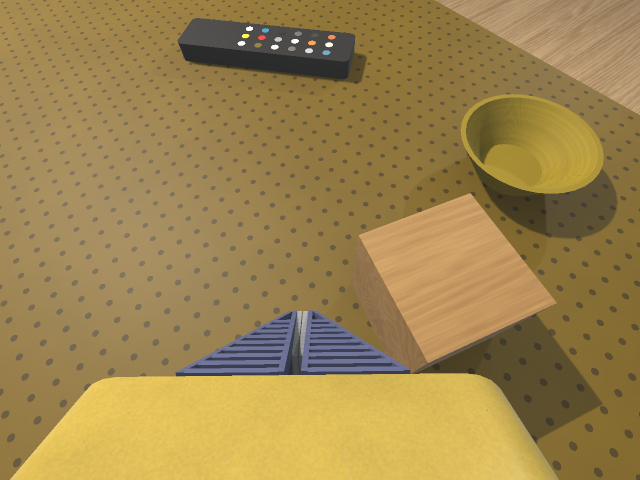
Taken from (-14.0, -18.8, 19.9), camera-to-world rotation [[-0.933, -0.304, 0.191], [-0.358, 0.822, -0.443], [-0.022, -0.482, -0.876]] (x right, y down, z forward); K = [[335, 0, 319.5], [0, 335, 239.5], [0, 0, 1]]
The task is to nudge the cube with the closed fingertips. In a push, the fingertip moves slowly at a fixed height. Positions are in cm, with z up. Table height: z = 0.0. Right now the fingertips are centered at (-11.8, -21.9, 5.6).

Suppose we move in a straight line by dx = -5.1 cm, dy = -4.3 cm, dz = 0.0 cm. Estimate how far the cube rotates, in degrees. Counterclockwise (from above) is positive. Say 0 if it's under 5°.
0
